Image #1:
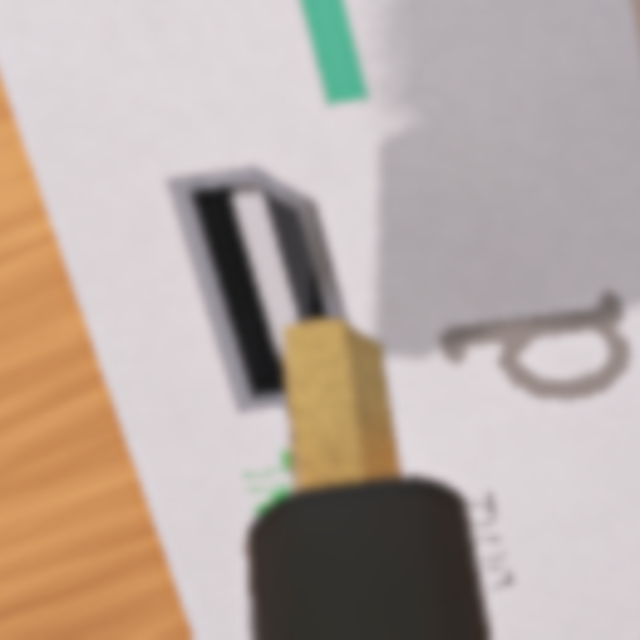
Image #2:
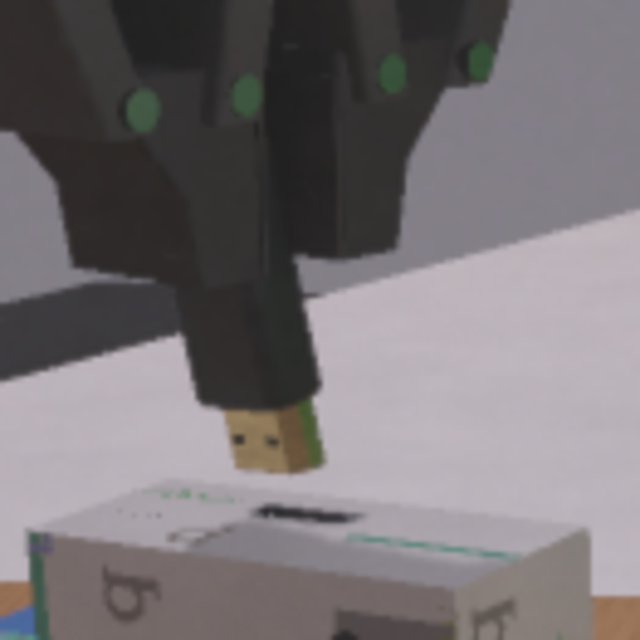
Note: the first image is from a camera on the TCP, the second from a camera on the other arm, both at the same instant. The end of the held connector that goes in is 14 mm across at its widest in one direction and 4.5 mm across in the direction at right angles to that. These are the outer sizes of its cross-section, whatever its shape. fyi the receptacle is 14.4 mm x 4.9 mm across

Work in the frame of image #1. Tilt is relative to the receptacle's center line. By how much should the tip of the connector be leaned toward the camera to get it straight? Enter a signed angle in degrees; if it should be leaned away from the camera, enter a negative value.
-2°
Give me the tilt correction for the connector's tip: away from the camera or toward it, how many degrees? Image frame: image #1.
Away from the camera, 2°
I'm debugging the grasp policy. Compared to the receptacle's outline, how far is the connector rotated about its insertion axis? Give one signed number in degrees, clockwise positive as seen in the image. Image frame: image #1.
10°
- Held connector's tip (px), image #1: [334, 416]
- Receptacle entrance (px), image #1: [270, 289]
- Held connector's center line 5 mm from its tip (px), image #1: [347, 511]
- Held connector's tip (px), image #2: [275, 466]
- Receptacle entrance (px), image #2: [302, 515]
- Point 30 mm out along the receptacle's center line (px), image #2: [286, 279]
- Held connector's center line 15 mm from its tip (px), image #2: [249, 352]
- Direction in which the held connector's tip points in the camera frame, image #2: [0.23, 0.93, 0.29]
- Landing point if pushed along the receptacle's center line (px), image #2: [278, 520]
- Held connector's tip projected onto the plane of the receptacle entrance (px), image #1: [339, 301]
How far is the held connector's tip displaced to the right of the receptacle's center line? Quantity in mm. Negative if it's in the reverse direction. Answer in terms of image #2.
-3
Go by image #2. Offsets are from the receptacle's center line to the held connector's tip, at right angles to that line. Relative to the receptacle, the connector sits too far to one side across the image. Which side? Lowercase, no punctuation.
left
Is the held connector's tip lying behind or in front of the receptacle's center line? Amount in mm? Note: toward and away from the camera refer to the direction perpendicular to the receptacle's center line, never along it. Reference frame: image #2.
In front, 2 mm
